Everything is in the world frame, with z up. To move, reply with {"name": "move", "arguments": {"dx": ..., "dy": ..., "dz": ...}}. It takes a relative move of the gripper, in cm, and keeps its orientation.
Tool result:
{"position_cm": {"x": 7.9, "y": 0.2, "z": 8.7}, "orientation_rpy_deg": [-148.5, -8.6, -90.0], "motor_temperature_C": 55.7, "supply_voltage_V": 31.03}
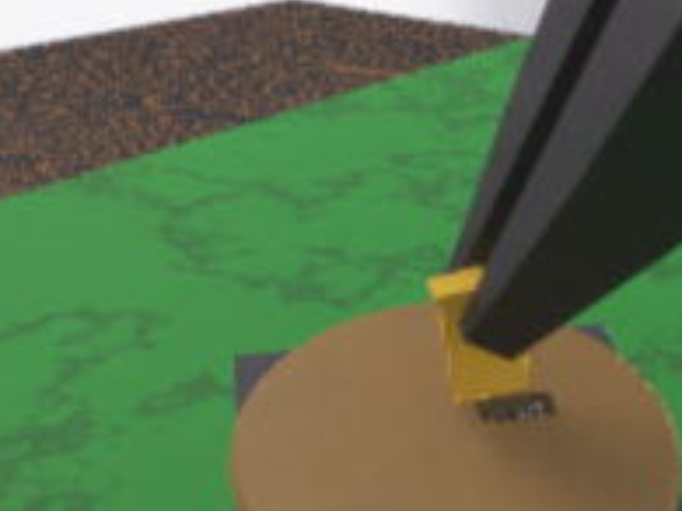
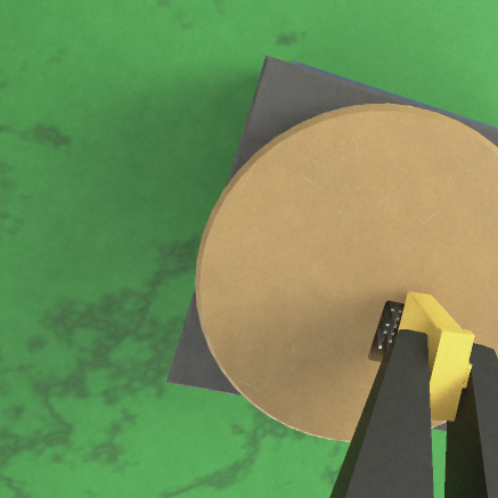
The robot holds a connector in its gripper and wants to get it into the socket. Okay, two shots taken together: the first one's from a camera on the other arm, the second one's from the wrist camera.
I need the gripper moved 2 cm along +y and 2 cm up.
{"name": "move", "arguments": {"dx": 0.0, "dy": 2.0, "dz": 2.0}}
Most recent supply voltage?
31.03 V
